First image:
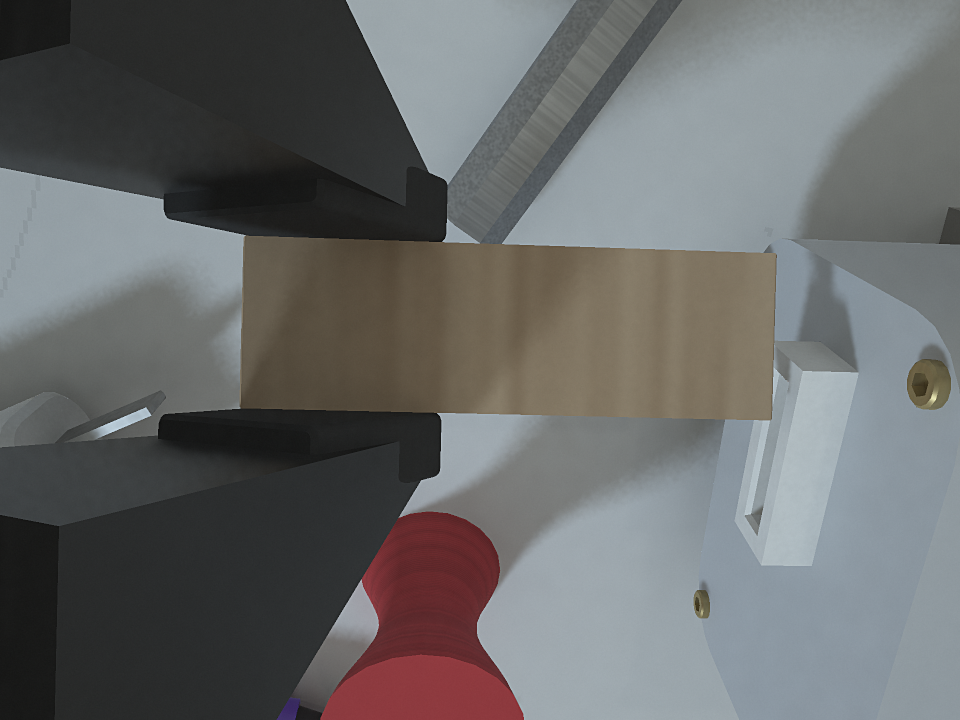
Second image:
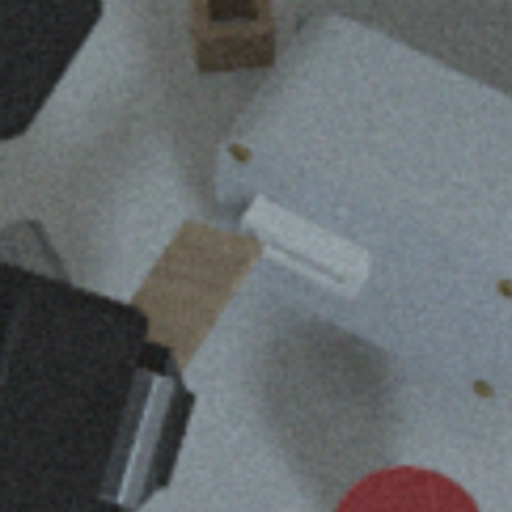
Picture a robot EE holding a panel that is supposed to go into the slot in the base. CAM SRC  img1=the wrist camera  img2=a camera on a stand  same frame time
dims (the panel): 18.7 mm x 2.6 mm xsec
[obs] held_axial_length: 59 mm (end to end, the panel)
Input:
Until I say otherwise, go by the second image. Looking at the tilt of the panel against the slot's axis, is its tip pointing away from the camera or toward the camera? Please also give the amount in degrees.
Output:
0 degrees

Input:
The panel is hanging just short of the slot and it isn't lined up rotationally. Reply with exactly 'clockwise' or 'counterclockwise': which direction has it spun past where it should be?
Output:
counterclockwise

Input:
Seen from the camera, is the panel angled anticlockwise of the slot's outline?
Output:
Yes

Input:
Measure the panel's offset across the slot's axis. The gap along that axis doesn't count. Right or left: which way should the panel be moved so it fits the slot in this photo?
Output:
right

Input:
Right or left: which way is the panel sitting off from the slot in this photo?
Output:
left
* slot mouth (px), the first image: [765, 453]
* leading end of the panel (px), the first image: [770, 337]
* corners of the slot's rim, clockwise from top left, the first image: [774, 373], [786, 385], [756, 529], [746, 514]
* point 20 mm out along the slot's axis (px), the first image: [602, 449]
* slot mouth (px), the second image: [297, 259]
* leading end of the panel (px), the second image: [225, 233]
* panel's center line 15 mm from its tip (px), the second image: [187, 289]
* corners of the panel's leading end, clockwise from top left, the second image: [185, 219], [262, 239], [266, 248], [189, 227]
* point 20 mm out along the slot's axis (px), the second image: [247, 335]
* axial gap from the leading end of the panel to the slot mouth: 0.002 m
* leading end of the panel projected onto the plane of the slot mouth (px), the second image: [231, 224]
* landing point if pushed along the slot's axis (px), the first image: [790, 337]
